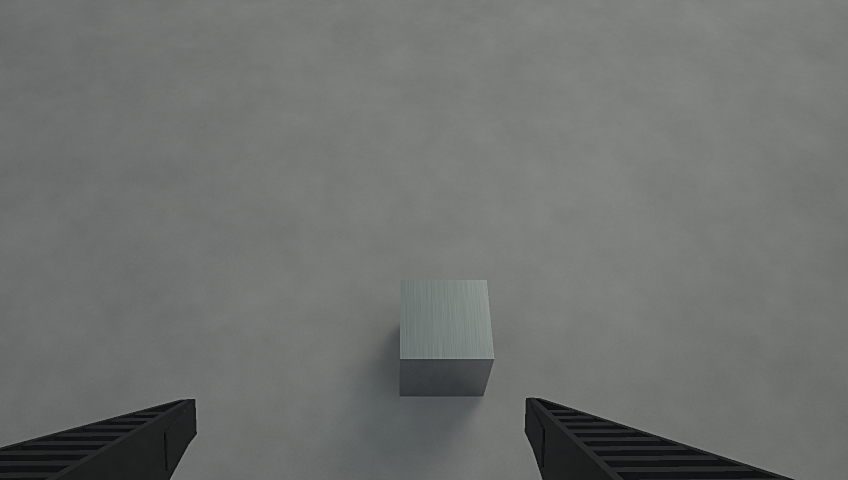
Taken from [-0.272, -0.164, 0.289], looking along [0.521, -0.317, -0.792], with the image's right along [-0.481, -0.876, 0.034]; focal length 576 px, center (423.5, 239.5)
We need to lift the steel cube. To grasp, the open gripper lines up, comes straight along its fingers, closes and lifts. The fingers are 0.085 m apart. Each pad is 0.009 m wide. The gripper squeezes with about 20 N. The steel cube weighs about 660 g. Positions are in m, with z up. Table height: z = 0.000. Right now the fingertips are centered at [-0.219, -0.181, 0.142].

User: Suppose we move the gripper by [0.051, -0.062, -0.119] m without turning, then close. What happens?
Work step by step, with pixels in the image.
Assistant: Open fingertips: [358, 358] and [526, 358]
Their height above the table: 0.023 m
Way in: clear.
The fingers overlap it by 0.019 m from their tips.
Width at the pads: 0.043 m
Once gripped, the pads press on it head-on.
Weight: about 660 g
Center of mass: [442, 338]
The pads can hold that.
Answer: It's held firmly, and lifts cleanly.
